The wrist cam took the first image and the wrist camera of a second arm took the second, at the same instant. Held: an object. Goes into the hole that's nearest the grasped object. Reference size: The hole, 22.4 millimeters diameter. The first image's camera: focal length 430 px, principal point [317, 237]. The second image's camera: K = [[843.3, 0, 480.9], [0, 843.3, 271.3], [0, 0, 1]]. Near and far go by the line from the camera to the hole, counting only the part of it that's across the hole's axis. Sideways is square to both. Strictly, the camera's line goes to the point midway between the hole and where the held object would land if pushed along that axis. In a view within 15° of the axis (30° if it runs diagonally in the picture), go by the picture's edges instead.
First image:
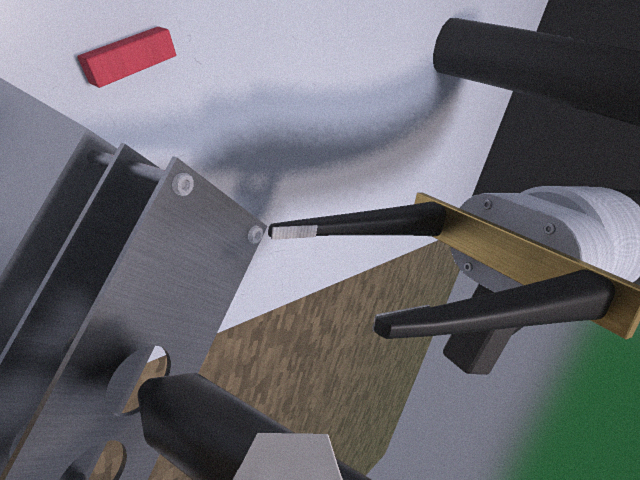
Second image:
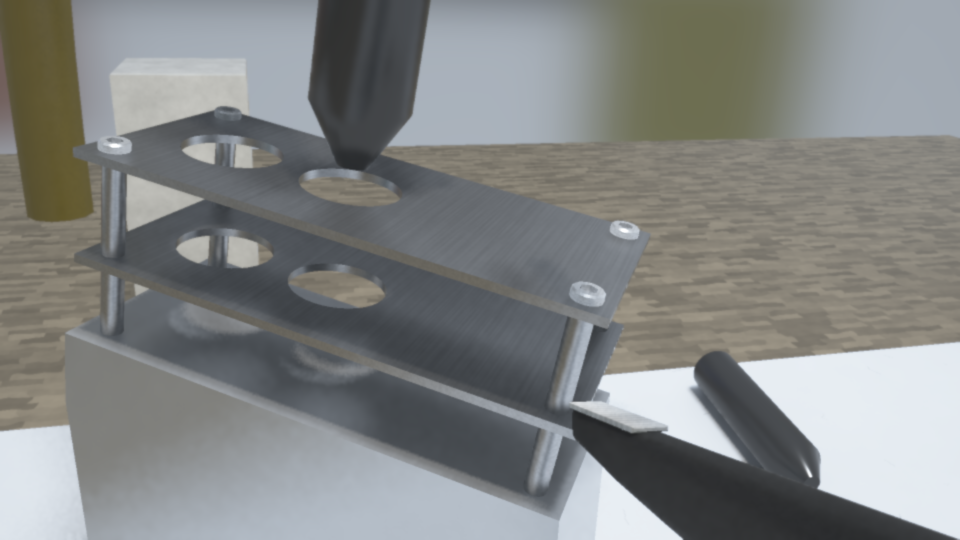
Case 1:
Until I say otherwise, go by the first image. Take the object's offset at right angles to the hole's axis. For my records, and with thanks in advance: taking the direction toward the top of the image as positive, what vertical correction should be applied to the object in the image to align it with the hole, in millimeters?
+0.8 mm
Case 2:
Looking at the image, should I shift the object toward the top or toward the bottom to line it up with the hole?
Shift it toward the top of the image.
